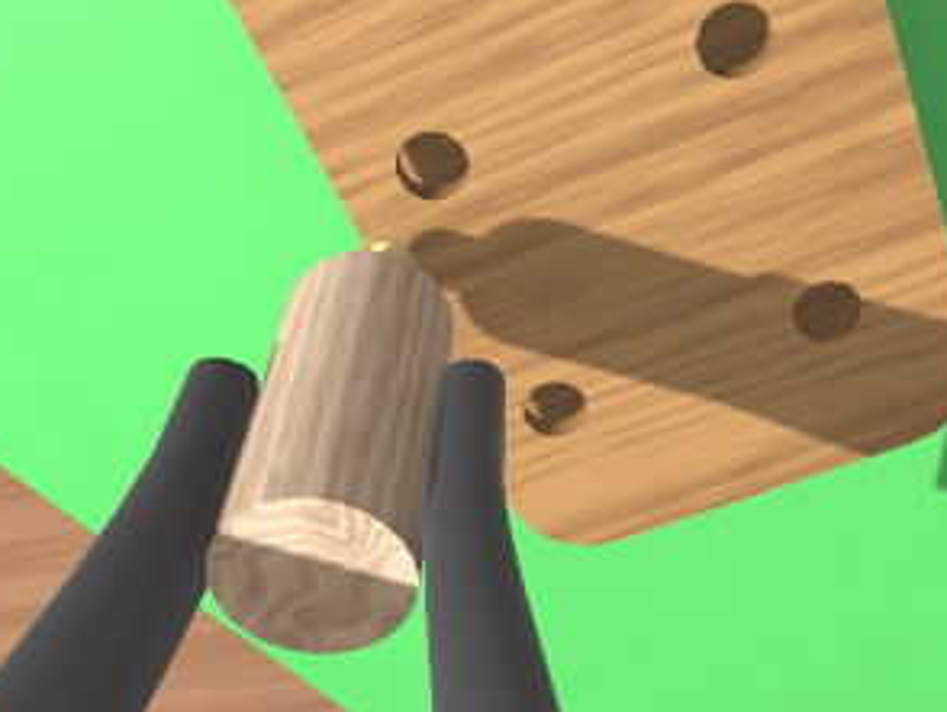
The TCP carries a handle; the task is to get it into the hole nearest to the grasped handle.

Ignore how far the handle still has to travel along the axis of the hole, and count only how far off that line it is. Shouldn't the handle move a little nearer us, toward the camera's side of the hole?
Yes

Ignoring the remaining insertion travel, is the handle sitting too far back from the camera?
Yes.

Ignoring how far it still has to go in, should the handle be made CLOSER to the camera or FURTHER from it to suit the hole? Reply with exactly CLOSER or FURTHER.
CLOSER

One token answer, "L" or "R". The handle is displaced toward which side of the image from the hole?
L

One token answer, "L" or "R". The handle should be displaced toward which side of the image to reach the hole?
R

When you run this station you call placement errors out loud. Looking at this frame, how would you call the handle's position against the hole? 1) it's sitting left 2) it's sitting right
1

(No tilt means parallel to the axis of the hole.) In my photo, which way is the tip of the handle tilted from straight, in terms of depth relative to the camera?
Toward the camera
